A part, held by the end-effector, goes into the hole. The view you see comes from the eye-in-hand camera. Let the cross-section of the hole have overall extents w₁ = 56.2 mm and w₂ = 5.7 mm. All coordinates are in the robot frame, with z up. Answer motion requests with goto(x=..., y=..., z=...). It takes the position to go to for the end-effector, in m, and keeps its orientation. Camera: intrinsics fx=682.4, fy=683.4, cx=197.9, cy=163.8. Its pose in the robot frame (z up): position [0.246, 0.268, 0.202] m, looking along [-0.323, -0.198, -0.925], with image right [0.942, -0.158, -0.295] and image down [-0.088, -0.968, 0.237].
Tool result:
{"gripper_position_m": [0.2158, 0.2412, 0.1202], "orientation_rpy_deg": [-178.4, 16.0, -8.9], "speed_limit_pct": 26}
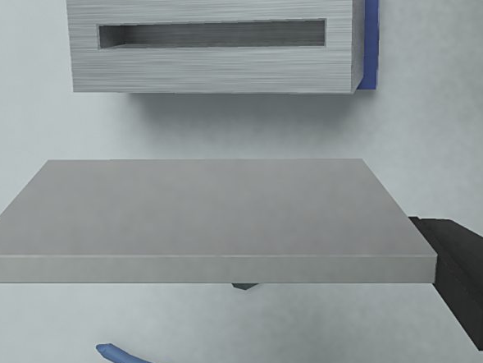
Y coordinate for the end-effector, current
0.2412
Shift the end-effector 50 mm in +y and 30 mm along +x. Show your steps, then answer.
Now at [0.2158, 0.2412, 0.1202]
Move by [0.0300, 0.0500, 0.0000]
x: 0.2158 + 0.0300 = 0.2458
y: 0.2412 + 0.0500 = 0.2912
z: 0.1202 + 0.0000 = 0.1202
=> goto(x=0.2458, y=0.2912, z=0.1202)
